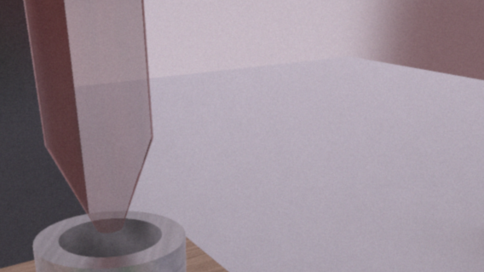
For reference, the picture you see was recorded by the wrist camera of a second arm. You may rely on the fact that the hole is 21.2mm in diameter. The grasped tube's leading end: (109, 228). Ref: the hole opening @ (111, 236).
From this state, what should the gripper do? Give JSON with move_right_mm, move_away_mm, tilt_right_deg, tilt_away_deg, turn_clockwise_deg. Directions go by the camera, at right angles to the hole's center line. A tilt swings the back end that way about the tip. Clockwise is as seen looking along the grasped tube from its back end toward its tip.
{"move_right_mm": 0.2, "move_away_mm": -0.2, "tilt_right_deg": 2, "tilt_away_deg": 1, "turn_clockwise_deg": 0}
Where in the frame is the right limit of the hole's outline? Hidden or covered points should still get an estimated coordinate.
(161, 232)
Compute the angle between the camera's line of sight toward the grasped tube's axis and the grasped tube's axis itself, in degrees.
68°
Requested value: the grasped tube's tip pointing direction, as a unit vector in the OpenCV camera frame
[0.03, 0.93, 0.37]
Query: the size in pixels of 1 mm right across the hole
4.9
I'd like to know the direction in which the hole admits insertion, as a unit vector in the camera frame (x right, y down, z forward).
[0.00, 0.94, 0.35]
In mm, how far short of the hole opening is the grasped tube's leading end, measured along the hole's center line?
1.7 mm
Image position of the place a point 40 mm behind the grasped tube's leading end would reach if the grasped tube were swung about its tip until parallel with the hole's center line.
(94, 22)
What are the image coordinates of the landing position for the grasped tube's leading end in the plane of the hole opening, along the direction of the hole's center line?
(110, 235)
